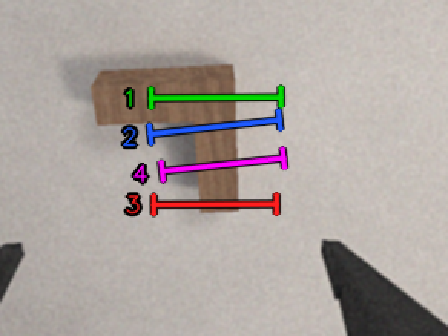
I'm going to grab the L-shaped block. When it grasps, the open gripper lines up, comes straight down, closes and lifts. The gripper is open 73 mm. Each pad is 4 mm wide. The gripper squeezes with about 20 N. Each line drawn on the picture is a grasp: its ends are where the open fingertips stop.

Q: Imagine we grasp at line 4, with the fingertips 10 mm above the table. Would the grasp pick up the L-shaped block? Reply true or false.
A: true
